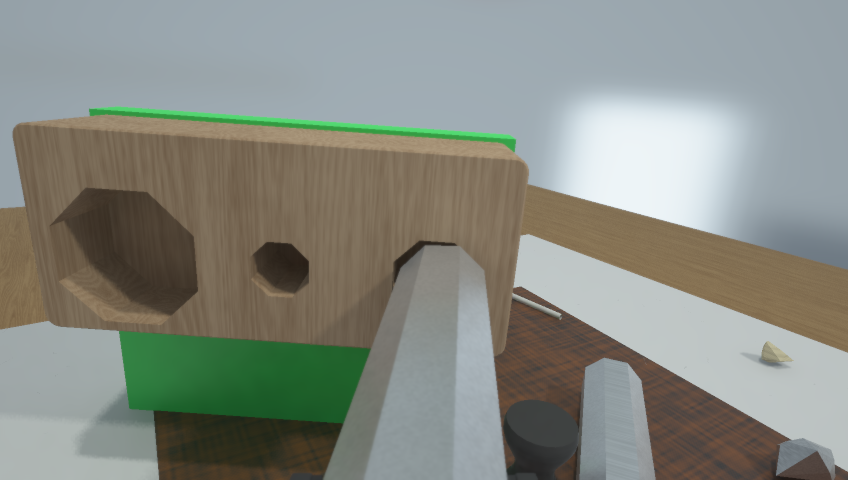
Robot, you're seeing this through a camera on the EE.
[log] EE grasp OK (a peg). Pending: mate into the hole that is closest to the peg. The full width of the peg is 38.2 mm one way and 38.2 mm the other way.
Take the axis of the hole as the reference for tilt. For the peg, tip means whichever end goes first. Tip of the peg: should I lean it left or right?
Left.
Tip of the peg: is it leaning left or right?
Right.
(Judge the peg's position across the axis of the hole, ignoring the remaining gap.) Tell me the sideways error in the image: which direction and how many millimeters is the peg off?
Right, 3.8 mm
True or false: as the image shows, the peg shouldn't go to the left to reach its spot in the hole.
False
